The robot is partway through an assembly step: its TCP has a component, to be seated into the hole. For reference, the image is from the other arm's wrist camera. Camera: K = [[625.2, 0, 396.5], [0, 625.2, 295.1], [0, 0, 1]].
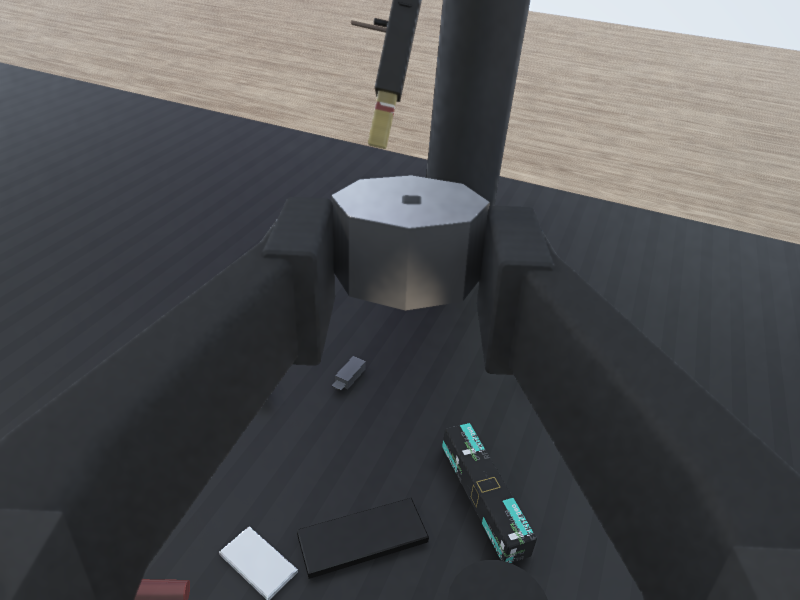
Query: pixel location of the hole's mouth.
[411, 199]

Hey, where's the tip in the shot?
[377, 146]

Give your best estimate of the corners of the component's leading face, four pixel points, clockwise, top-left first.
[367, 142], [385, 147], [386, 149], [368, 145]

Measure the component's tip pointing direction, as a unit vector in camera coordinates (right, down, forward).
[-0.21, 0.97, 0.14]

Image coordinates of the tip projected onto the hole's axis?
[414, 147]

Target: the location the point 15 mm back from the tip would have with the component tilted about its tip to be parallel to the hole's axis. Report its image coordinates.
[378, 59]

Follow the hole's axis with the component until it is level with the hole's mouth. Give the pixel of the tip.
[376, 198]

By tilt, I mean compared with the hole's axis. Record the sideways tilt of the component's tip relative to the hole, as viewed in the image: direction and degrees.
Left, 10°

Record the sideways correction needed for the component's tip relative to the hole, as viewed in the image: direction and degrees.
Right, 10°

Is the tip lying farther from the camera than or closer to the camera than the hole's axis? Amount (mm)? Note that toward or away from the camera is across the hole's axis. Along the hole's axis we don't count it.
0.2 mm farther

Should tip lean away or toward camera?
away

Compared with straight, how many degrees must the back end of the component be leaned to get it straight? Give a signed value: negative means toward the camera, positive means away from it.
-20°

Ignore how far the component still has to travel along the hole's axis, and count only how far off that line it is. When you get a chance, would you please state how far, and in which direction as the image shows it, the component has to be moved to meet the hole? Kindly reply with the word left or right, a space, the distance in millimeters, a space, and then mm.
right 6.8 mm

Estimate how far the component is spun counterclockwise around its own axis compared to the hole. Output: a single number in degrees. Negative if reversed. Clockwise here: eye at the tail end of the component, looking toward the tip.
-1

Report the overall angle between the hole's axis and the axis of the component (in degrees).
22
